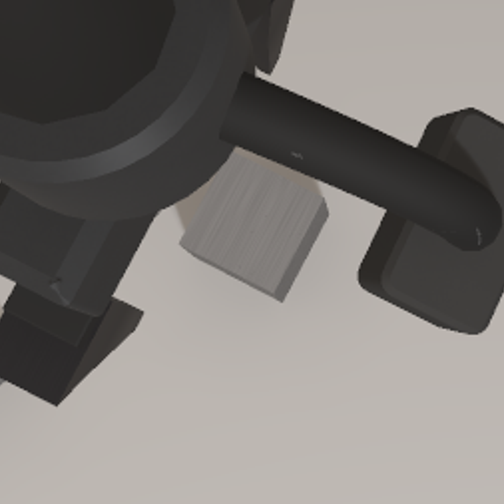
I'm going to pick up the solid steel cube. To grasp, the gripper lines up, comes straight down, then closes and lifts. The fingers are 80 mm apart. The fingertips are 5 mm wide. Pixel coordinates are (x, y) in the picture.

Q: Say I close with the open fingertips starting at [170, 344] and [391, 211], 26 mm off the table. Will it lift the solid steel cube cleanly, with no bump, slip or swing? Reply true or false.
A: false
